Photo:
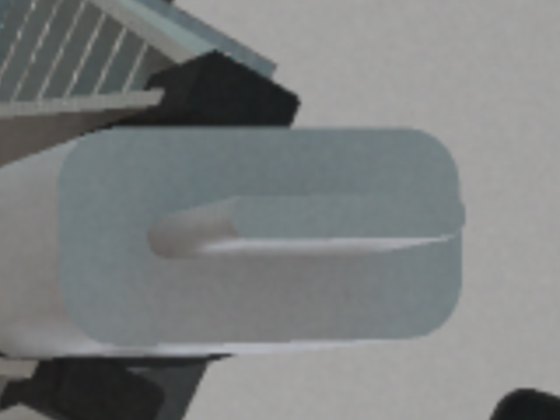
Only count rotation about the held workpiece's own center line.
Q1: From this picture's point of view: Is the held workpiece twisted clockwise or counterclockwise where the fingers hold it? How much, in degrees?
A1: counterclockwise, 28°

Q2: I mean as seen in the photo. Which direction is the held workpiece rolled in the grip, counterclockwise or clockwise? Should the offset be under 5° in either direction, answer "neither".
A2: counterclockwise

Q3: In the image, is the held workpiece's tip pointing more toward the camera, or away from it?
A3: toward

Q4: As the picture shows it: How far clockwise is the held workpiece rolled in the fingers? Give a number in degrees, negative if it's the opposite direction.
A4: -28
